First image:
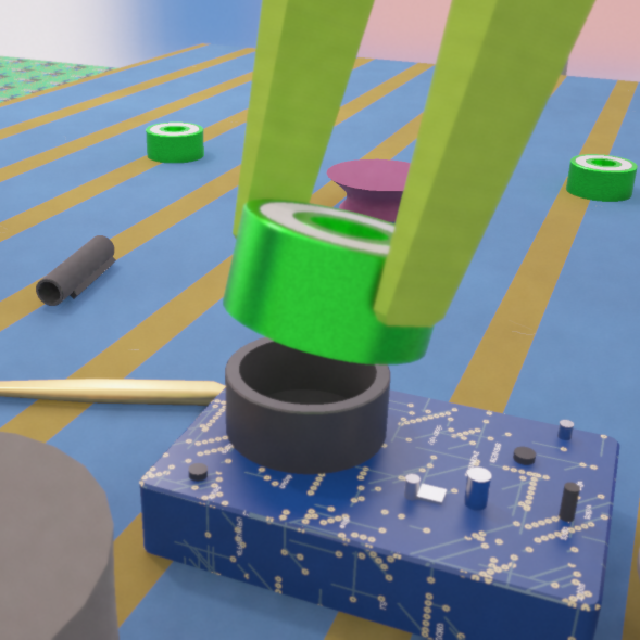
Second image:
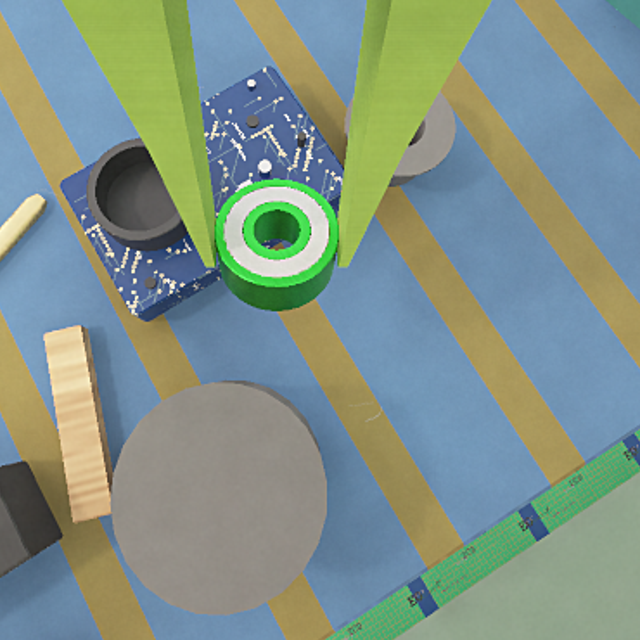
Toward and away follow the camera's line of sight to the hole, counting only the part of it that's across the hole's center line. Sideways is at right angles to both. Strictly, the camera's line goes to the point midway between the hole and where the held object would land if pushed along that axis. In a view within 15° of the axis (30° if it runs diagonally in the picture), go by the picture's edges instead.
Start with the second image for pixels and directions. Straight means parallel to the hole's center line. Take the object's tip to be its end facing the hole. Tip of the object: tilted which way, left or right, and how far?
6.0° to the left
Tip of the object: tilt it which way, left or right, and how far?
6.0° to the right
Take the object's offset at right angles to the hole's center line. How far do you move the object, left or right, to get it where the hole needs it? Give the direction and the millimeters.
32 mm left
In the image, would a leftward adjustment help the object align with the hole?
Yes
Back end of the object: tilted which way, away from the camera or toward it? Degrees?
Away from the camera, 13.8°
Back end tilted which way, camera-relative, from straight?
Away from the camera.
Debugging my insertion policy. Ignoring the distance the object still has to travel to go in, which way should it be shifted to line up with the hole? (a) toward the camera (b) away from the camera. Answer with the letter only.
b
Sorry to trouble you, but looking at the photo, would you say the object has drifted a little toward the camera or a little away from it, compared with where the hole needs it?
toward
